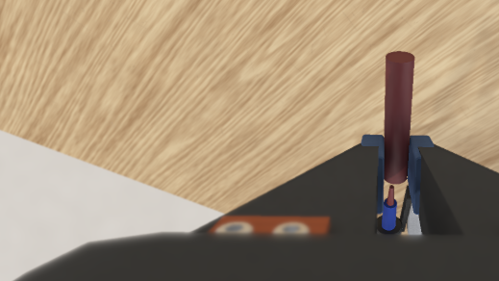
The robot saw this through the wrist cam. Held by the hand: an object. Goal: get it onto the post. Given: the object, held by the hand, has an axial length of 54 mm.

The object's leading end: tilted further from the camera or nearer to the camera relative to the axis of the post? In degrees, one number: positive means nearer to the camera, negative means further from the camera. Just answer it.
9

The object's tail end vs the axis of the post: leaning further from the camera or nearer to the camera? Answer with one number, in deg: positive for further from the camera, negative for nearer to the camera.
9

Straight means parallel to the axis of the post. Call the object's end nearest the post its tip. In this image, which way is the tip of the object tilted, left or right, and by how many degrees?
Right, 2 degrees

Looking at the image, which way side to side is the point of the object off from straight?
Right
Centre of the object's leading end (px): (395,177)
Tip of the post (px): (391,186)
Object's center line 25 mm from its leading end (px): (397,126)
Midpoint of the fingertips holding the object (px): (395,158)
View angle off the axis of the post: 41°
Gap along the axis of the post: 6.3 mm
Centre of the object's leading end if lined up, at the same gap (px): (392,176)
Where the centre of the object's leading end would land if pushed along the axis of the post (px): (394,186)
